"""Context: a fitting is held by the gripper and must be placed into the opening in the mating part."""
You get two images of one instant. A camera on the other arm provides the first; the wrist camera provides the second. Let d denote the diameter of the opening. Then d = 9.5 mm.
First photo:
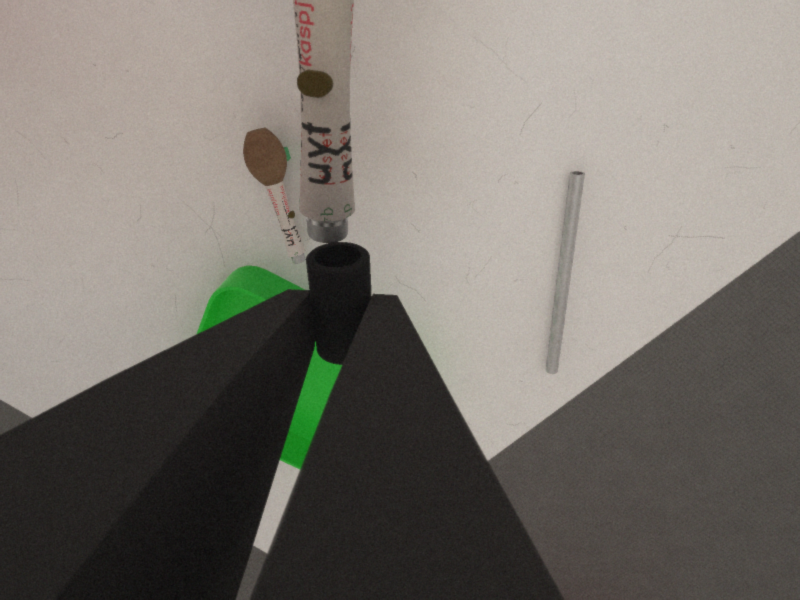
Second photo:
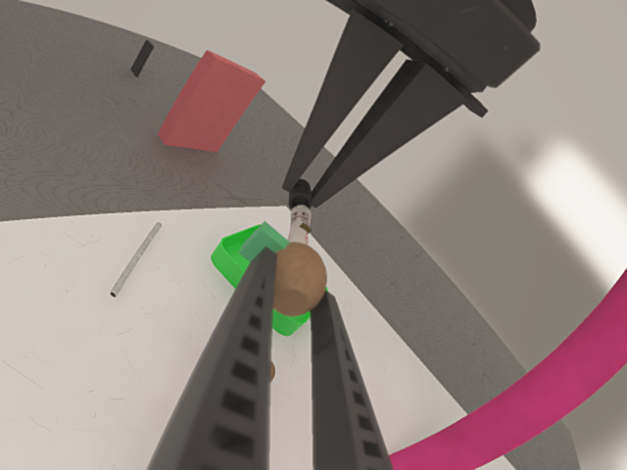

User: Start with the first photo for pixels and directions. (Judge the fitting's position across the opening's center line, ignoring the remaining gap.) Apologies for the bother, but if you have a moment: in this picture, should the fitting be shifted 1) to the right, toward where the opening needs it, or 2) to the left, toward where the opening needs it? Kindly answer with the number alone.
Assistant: 1

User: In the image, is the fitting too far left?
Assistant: Yes

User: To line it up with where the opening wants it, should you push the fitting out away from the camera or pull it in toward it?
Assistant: Pull in

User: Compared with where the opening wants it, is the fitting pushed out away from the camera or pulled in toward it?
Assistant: Pushed out

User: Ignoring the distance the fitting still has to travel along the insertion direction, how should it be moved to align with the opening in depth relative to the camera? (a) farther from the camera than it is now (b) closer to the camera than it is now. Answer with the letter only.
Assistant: b

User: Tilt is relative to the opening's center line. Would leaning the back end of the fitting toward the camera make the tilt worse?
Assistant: Yes

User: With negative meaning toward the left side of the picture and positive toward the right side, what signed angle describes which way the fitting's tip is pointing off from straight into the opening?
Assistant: -3.7°
